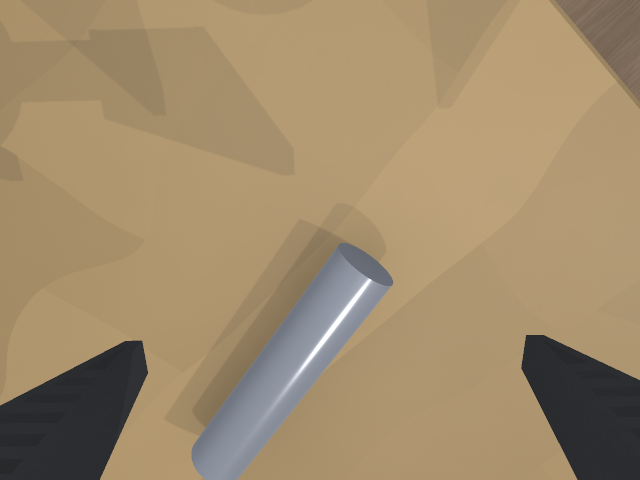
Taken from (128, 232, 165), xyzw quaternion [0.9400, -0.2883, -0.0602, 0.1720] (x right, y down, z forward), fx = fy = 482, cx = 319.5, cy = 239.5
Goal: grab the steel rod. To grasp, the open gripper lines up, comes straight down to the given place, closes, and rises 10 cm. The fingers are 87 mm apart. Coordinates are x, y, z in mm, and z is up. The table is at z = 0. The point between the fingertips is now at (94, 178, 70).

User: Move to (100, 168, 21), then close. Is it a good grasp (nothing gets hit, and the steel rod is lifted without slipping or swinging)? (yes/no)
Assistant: no

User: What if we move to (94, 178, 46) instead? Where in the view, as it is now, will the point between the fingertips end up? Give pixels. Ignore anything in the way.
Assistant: (331, 303)

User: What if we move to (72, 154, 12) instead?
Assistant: (317, 336)
